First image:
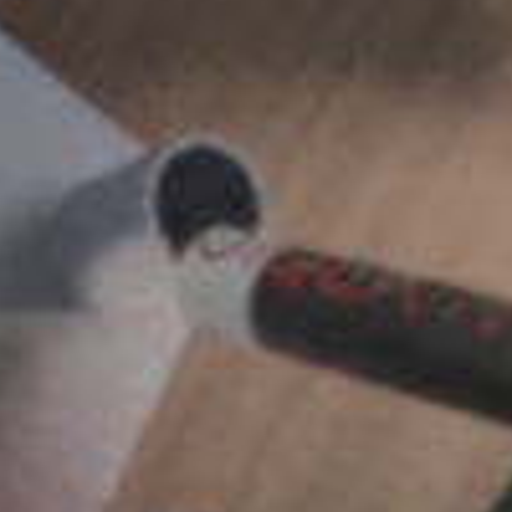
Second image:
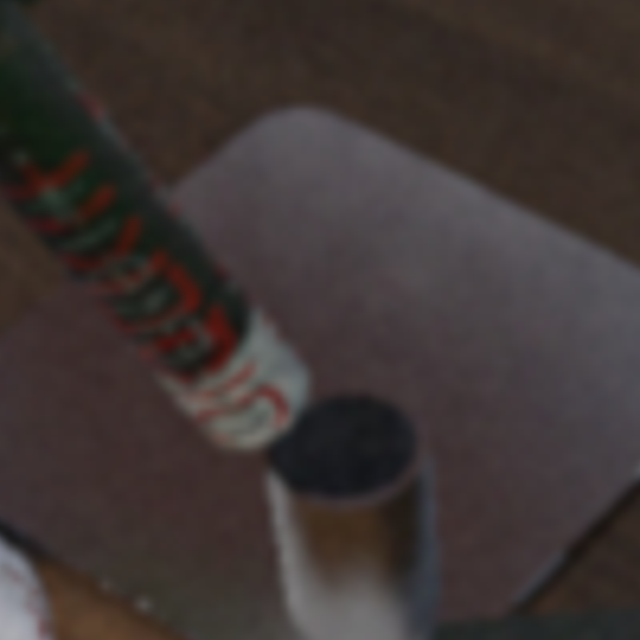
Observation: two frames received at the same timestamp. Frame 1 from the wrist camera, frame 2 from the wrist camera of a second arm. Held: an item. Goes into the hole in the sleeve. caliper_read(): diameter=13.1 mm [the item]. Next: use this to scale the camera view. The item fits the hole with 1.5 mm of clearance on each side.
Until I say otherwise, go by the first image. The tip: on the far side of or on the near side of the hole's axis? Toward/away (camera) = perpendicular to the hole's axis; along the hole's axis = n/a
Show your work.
The first image: tip at (209, 279), hole at (207, 205)
The second image: tip at (260, 404), hole at (347, 445)
Let g be the gap along the axis, d the offset away from the first image's camera, and s the offset downward in the first image
s ≈ 8.7 mm
In the first image it looks -2.9 mm out along the axis: 0.55 g + 0.83 d - 0.03 s = -2.9
In the second image it looks 5.9 mm out along the axis: 0.66 g - 0.75 d - 0.08 s = 5.9
Solving: g = 3.6 mm, d = -5.6 mm
Final answer: near side
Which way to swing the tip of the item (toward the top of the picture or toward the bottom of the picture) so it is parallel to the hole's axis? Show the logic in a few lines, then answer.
Tip at (209, 279)
30 mm back along its center line: (378, 326)
If it were straight, that would be at (351, 234)
The difference has a component of 96.0 px toward the bottom of the picture
At about 9.08 px/mm, that's 96.0 / 9.08 = 10.6 mm
Its tail end leans asin(10.6 / 30) = 21° that way, so its tip points toward the top of the picture
Final answer: down
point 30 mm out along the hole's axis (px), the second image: (326, 259)
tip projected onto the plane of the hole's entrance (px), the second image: (263, 426)
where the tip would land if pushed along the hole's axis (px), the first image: (194, 284)
